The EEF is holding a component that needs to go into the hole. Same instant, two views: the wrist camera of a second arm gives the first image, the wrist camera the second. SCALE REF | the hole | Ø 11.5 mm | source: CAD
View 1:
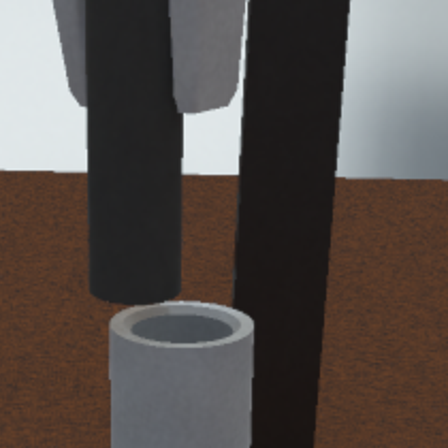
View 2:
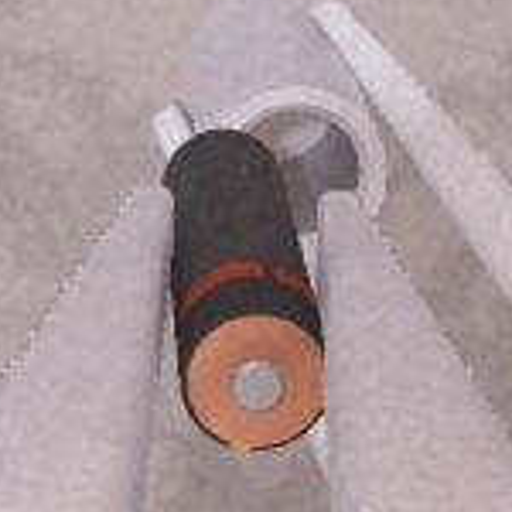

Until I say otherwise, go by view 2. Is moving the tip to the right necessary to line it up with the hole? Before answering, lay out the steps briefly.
Tip at (222,185), hole at (295,176)
Gap along the axis ≈ 2.3 mm
Pushed straight in, it lands at (220,177)
Its miss has a component of 72.7 px to the left
Scale that way ≈ 11.45 px/mm
Offset = 72.7 / 11.45 = 6.3 mm
Final answer: yes

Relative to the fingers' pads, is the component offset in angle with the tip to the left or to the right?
left

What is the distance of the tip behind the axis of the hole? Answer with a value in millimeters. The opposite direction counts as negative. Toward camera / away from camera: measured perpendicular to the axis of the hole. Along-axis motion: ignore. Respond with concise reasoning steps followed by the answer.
View 2: tip at (222,185), hole at (295,176)
View 1: tip at (135,292), hole at (182,323)
Let g be the gap along the axis, d the offset away from view 2's camera, and s the offset to the right in view 2
s ≈ -6.3 mm
In view 2 it looks -1.0 mm out along the axis: 0.31 g + 0.95 d + 0.05 s = -1.0
In view 1 it looks 3.4 mm out along the axis: 0.95 g - 0.3 d - 0.12 s = 3.4
Solving: g = 2.3 mm, d = -1.5 mm
Final answer: -1.5
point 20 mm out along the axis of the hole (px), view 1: (184,146)
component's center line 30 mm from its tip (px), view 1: (135,21)
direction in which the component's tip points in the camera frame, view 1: [-0.03, 0.93, 0.37]
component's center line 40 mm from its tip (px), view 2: (253,359)
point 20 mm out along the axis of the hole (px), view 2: (316,251)
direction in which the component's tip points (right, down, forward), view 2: [-0.08, -0.26, 0.96]
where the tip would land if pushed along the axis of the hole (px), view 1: (135,312)
